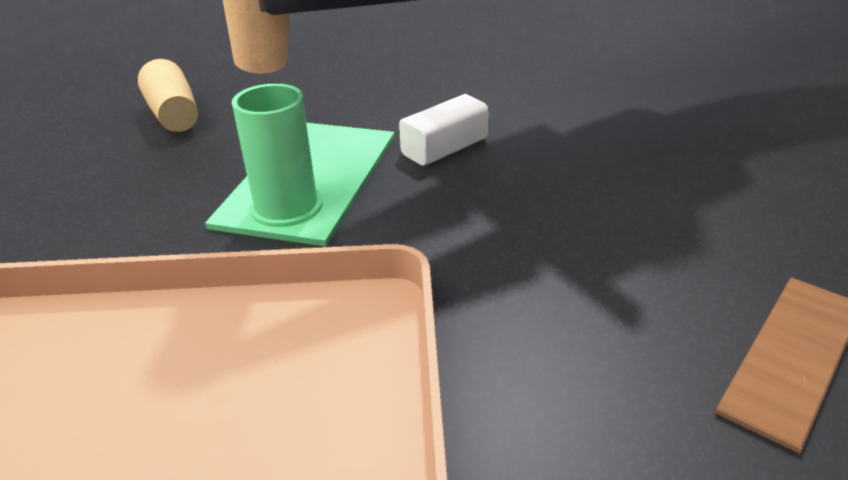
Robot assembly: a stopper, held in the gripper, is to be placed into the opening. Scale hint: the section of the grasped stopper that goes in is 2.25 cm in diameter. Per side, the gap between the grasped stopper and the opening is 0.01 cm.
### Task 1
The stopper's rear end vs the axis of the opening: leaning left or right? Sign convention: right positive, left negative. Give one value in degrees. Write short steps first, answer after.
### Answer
Tip at [260, 60]
20 mm back along its center line: [257, 7]
If it were straight, that would be at [250, 4]
The difference has a component of 6.0 px right
At about 2.97 px/mm, that's 6.0 / 2.97 = 2.0 mm
Its rear end leans asin(2.0 / 20) = 6° that way, so its tip points left
So: 6
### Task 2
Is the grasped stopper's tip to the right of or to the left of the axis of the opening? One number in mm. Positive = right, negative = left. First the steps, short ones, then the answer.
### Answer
Tip at [260, 60], opening at [267, 98]
Gap along the axis ≈ 15.0 mm
Pushed straight in, it lands at [267, 98]
Its miss has a component of 0.1 px left
Scale that way ≈ 2.72 px/mm
Offset = 0.1 / 2.72 = 0.0 mm
So: 0.0
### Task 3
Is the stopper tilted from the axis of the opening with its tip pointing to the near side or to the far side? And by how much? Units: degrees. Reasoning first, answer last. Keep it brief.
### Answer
Tip at [260, 60]
20 mm back along its center line: [257, 7]
If it were straight, that would be at [250, 4]
The difference has a component of 2.6 px to the near side
At about 0.92 px/mm, that's 2.6 / 0.92 = 2.8 mm
Its rear end leans asin(2.8 / 20) = 8° that way, so its tip points to the far side
So: 8 degrees to the far side
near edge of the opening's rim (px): [269, 111]
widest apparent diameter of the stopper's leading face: 53 px
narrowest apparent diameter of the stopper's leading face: 26 px
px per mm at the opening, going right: 2.7
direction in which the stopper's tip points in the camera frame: [-0.10, 0.73, 0.68]
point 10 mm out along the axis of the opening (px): [263, 73]
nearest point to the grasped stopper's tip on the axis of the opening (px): [260, 59]
